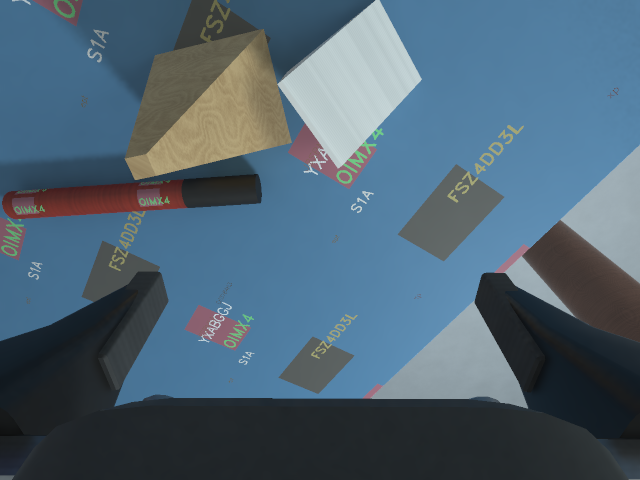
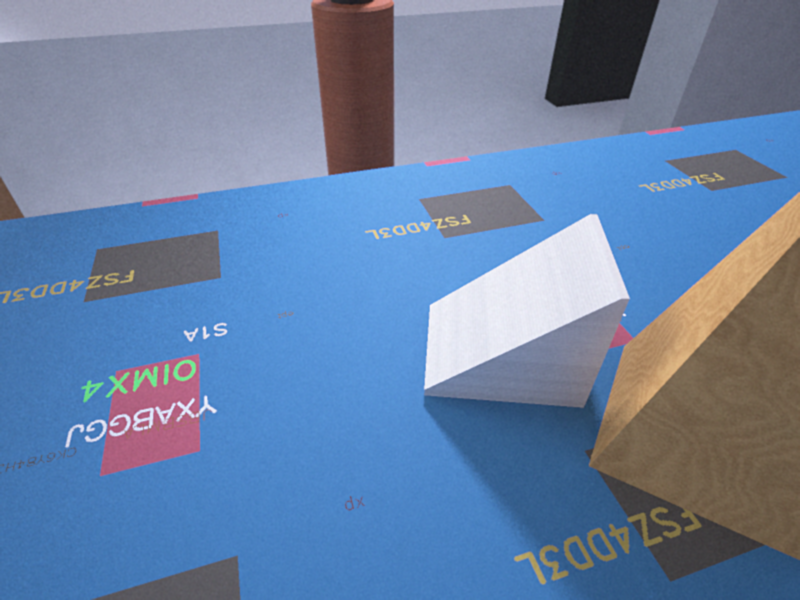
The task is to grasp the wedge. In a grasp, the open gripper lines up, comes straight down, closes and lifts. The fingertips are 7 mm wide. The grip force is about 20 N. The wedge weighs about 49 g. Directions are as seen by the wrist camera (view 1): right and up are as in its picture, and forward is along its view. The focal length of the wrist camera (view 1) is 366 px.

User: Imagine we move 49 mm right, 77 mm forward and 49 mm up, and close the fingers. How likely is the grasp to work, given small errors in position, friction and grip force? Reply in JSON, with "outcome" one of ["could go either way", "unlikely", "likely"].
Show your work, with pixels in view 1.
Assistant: Open fingertips: (341, 159) and (510, 159)
Their height above the table: 32 mm
Way in: a finger hits the wedge at (331, 159).
Answer: {"outcome": "unlikely"}
